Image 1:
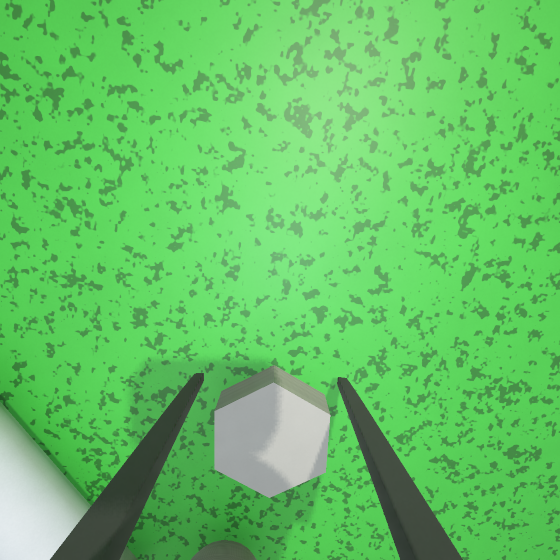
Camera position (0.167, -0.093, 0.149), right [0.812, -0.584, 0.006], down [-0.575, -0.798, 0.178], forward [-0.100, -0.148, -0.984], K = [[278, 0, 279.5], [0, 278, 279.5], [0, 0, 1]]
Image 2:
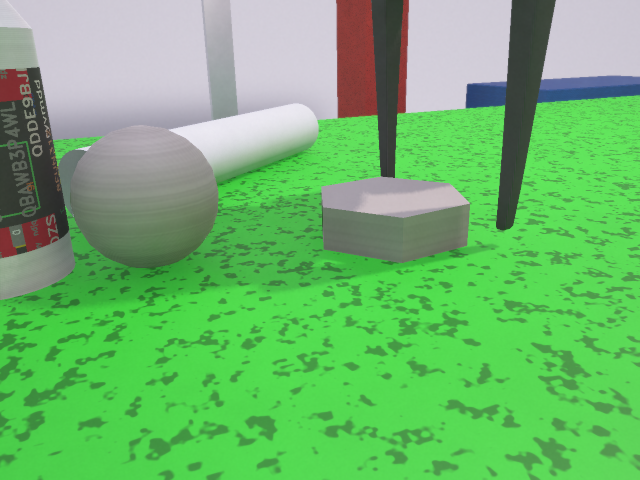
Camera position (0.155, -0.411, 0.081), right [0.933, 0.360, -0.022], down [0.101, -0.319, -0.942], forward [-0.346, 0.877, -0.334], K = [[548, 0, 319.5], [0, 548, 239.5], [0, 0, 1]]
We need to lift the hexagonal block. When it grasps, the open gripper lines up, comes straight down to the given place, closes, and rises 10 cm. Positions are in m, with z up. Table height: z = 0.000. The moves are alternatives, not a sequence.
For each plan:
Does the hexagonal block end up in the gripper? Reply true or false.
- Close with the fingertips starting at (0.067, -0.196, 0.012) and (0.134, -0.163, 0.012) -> true
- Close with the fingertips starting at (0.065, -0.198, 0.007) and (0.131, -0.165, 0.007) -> true
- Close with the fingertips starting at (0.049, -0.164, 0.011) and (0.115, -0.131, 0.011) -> false
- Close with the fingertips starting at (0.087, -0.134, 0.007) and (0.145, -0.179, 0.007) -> false
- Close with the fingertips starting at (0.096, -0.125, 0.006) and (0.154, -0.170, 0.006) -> false
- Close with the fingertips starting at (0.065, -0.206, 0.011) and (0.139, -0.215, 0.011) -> false
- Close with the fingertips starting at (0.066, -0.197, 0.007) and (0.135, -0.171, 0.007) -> true
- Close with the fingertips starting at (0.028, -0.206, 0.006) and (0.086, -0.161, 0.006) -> false
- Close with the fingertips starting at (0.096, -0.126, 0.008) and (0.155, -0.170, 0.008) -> false
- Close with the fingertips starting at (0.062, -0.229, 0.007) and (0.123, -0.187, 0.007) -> false
